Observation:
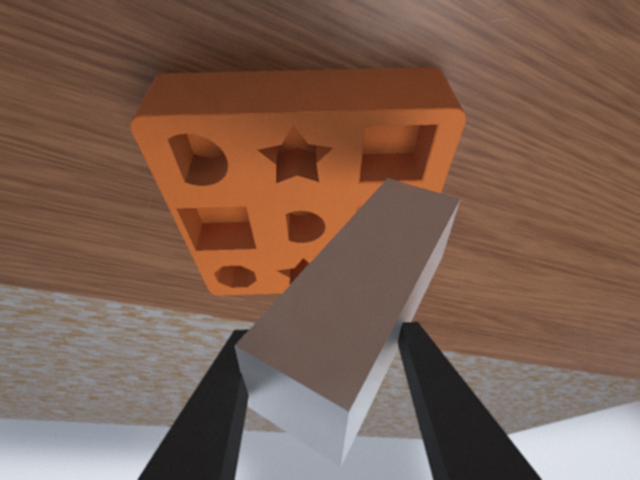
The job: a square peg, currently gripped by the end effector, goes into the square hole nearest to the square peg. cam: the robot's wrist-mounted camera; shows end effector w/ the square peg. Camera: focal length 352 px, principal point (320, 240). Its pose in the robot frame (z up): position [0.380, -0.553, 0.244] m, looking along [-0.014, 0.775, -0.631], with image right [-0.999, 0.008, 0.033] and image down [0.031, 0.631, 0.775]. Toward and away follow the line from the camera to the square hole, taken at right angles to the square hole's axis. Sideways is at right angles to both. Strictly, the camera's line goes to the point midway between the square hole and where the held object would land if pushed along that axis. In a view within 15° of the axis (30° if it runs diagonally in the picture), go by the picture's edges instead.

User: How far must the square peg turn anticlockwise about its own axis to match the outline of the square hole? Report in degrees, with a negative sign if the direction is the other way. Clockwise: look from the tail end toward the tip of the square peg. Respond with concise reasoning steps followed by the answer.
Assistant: Across its tip, its midline runs from (382, 208) to (450, 229)
Matched to the square hole, that would run from (382, 207) to (450, 230)
So it's rolled about 1° anticlockwise
So: -1
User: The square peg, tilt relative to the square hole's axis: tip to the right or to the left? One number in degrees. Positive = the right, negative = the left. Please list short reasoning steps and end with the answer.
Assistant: Tip at (415, 218)
50 mm back along its center line: (381, 270)
If it were straight, that would be at (436, 295)
The difference has a component of 46.1 px to the left
At about 2.15 px/mm, that's 46.1 / 2.15 = 21.4 mm
Its tail end leans asin(21.4 / 50) = 25° that way, so its tip points to the right
So: 25
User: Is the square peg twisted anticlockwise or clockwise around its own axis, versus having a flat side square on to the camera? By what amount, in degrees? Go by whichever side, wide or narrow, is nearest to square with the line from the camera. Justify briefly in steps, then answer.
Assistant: Across its tip, its midline runs from (382, 208) to (450, 229)
Square to the camera, that would run from (385, 200) to (446, 237)
So it's rolled about 17° anticlockwise
So: Anticlockwise, 17°
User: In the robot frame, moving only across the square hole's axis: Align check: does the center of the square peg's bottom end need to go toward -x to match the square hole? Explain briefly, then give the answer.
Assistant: Move to the right ≈ -1.3 mm, along [-0.93, -0.36, 0.00]
Move further from the camera ≈ -0.5 mm, along [-0.36, 0.93, 0.00]
x: -1.3 × -0.93 + -0.5 × -0.36 = 1.4 mm
So: No
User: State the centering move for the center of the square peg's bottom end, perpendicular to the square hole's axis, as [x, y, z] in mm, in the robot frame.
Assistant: [1.4, 0.0, 0.0]
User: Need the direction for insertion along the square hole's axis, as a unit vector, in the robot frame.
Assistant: [0.00, 0.00, -1.00]
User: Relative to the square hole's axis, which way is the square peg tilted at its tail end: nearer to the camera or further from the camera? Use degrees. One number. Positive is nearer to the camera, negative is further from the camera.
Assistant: 24
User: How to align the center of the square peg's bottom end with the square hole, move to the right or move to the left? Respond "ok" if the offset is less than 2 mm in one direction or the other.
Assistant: ok
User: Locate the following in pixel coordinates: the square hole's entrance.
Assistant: (395, 156)
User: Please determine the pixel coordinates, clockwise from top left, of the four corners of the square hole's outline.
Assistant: (365, 127), (438, 125), (422, 181), (359, 182)
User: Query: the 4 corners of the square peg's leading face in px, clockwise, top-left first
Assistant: (387, 178), (460, 198), (441, 257), (378, 234)
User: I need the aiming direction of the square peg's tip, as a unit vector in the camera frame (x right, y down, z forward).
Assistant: [0.51, -0.53, 0.68]
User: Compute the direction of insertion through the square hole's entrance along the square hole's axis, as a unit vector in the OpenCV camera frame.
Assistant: [-0.03, -0.77, 0.63]
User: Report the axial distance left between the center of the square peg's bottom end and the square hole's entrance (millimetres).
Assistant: 56.9 mm
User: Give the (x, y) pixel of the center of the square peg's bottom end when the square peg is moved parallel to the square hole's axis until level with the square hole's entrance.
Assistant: (398, 156)
